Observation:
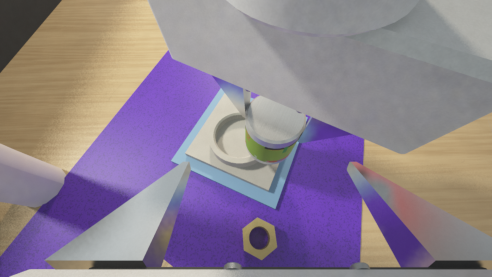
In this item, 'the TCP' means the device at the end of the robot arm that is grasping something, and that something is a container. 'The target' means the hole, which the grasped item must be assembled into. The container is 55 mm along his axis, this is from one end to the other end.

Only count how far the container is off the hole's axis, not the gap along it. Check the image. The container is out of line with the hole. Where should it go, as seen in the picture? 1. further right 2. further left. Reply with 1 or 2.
2
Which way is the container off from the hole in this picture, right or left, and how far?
Right, 34 mm
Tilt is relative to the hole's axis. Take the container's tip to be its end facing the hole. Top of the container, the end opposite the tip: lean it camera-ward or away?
Away
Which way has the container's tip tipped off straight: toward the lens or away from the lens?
Away from the lens, by 2°.
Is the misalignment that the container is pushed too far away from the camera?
No
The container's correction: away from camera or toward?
Away from the camera.
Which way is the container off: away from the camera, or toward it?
toward
